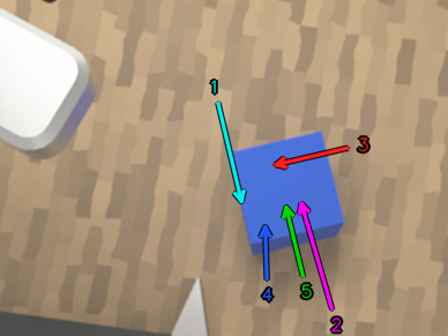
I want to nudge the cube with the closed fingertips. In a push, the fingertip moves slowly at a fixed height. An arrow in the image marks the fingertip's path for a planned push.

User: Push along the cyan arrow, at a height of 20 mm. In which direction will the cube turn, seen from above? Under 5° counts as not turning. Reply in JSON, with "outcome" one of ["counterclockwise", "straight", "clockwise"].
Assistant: {"outcome": "counterclockwise"}
